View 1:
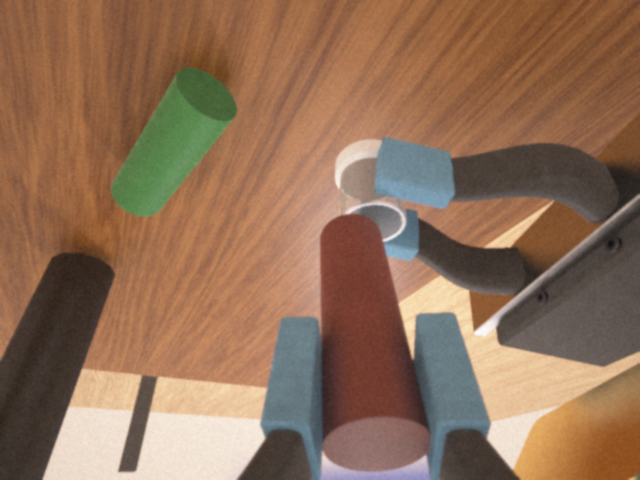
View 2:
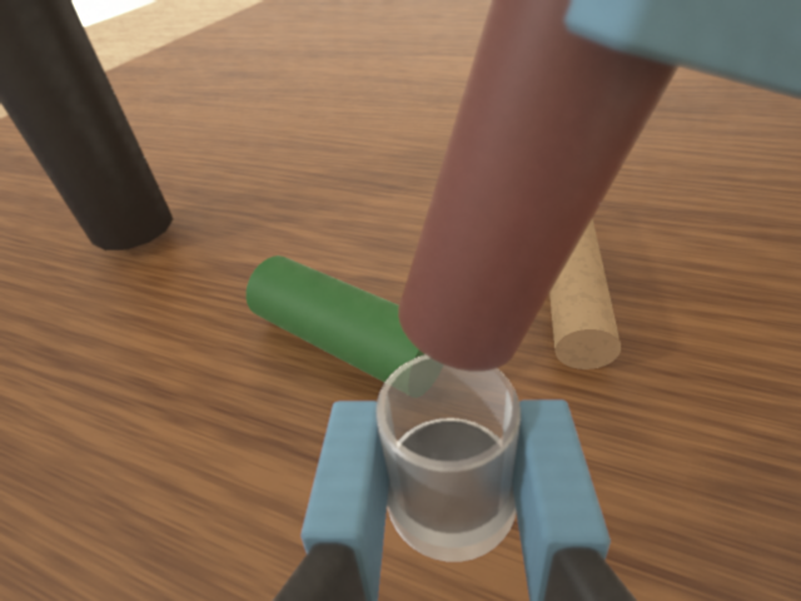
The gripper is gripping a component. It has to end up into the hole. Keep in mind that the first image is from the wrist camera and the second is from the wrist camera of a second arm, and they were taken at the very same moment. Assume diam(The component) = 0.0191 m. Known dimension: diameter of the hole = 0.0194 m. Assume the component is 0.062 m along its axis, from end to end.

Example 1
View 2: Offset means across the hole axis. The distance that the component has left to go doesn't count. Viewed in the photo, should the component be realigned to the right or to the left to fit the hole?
Left
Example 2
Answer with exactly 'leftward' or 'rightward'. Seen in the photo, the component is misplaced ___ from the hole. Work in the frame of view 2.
rightward
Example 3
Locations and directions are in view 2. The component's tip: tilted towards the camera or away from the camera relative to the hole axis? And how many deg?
1° towards
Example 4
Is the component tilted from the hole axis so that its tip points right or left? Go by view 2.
Left
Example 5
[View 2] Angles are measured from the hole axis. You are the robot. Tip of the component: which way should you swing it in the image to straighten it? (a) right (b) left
a
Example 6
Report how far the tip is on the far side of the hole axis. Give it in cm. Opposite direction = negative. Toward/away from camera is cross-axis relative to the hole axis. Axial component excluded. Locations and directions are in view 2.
0.8
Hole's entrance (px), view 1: [372, 224]
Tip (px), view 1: [350, 239]
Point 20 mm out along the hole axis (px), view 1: [377, 276]
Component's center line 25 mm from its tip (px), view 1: [358, 297]
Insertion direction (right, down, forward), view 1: [0.02, -0.80, 0.60]
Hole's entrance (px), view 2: [447, 403]
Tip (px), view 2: [458, 322]
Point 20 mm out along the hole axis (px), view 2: [442, 306]
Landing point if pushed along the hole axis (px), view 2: [459, 362]
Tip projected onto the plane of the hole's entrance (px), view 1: [349, 217]
